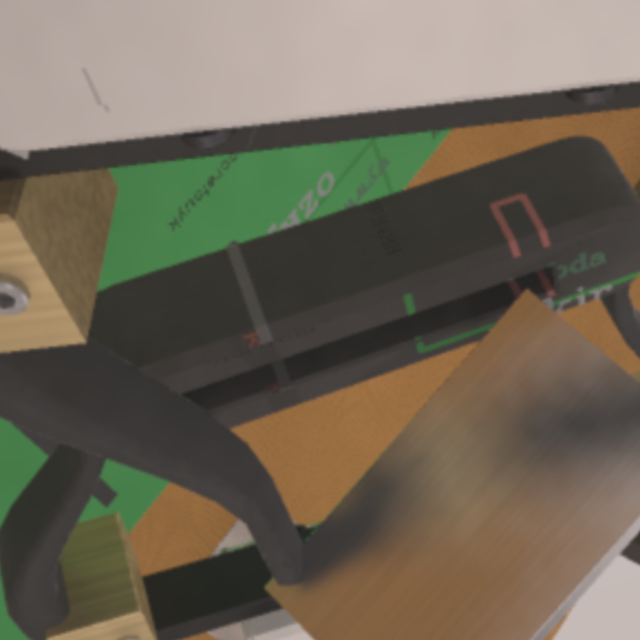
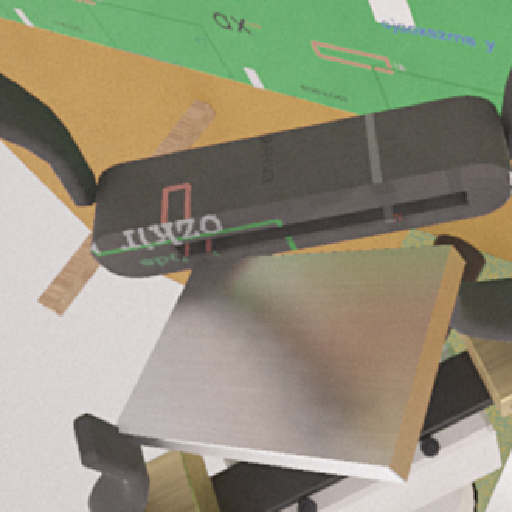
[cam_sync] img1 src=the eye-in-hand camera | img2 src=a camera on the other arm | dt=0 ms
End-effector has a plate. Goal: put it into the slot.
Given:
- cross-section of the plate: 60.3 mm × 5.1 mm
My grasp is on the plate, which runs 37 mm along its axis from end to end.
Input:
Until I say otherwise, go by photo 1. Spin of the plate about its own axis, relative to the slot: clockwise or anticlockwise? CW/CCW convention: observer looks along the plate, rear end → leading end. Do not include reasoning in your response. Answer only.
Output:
Anticlockwise
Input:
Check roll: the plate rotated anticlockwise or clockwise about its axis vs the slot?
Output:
Anticlockwise
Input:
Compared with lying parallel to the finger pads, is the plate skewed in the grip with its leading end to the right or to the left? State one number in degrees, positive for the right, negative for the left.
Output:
-38.9
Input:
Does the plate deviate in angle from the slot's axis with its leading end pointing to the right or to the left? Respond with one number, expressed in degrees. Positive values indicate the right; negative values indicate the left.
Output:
-21.8
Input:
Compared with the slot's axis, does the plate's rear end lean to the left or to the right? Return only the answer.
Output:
Right
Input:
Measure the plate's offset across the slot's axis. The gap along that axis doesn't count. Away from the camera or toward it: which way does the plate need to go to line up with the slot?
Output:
toward
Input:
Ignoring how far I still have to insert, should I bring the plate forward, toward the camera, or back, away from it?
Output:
I should bring it forward.
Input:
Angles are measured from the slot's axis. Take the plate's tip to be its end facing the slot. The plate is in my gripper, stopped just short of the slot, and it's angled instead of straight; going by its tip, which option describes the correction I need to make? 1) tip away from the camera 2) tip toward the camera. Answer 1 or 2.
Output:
1
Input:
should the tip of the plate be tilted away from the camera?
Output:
yes
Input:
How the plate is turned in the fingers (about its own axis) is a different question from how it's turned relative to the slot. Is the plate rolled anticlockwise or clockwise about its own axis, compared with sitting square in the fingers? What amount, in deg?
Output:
Anticlockwise, 17.0 deg
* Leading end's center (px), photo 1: (401, 441)
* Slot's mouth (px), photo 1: (369, 344)
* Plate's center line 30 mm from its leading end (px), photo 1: (537, 570)
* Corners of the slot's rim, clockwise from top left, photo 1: (166, 401), (553, 267), (556, 292), (179, 423)
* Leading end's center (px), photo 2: (317, 260)
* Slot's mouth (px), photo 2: (320, 227)
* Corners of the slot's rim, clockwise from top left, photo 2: (173, 247), (466, 192), (468, 206), (183, 259)
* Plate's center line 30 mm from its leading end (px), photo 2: (257, 413)
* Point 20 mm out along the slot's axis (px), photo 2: (327, 318)
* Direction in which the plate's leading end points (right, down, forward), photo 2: [0.30, -0.76, 0.58]
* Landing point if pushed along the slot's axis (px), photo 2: (312, 203)
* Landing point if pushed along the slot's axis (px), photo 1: (376, 383)
